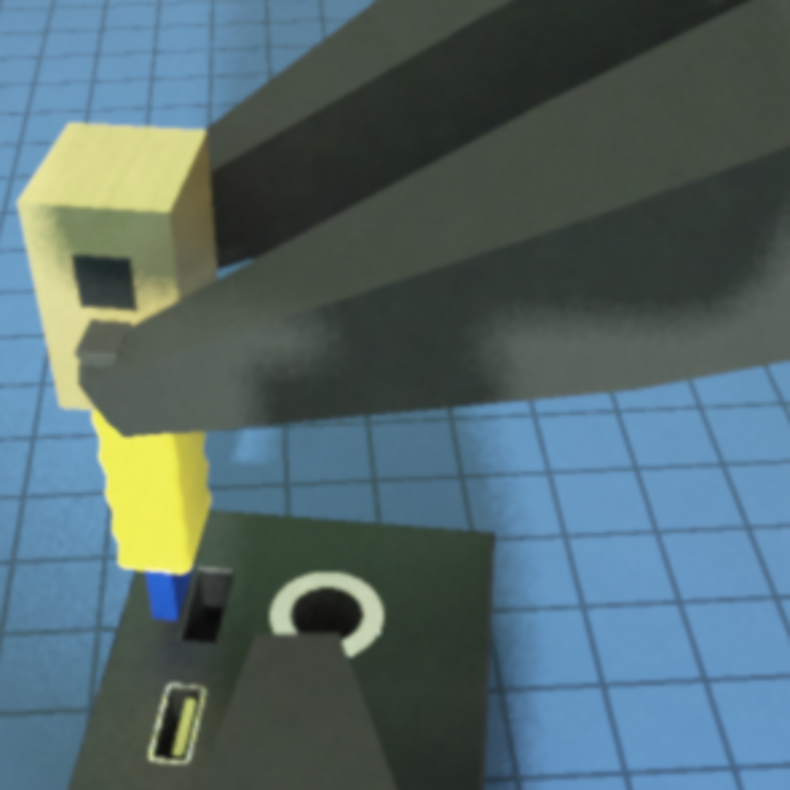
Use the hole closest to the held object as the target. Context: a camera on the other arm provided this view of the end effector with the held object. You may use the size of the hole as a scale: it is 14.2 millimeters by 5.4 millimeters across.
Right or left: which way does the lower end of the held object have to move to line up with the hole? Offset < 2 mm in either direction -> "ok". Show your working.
Lower end at (174, 591), hole at (207, 604)
Gap along the axis ≈ 2.5 mm
Pushed straight in, it lands at (176, 601)
Its miss has a component of 29.9 px left
Scale that way ≈ 6.48 px/mm
Offset = 29.9 / 6.48 = 4.6 mm
Answer: Right
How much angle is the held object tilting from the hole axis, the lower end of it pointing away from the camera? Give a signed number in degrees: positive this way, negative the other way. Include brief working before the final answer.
If it were straight, the held object would be seen about 41° from end-on
It's seen about 45° from end-on
Its top leans 45 - 41 = 4° farther from the camera, so its lower end points closer to the camera
Answer: -4
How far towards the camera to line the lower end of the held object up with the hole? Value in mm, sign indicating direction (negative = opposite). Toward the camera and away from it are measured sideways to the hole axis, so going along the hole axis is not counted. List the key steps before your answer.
Lower end at (174, 591), hole at (207, 604)
Gap along the axis ≈ 2.5 mm
Pushed straight in, it lands at (176, 601)
Its miss has a component of 7.0 px farther from the camera
Scale that way ≈ 4.89 px/mm
Offset = 7.0 / 4.89 = 1.4 mm
Answer: 1.4
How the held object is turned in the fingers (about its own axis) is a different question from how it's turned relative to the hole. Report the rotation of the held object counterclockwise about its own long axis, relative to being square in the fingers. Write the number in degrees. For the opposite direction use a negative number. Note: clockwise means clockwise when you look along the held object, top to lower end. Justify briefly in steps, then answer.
Across its lower end, its midline runs from (163, 590) to (186, 592)
Square in the fingers, that would run from (163, 592) to (186, 590)
So it's rolled about 15° clockwise
Answer: -15
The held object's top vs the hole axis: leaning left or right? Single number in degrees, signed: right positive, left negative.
1
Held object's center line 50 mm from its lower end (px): (135, 305)
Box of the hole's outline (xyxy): [180, 568, 232, 641]
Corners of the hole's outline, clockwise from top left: (199, 568), (232, 571), (216, 641), (180, 638)
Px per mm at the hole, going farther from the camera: 4.9
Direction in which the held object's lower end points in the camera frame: [0.01, 0.68, 0.73]
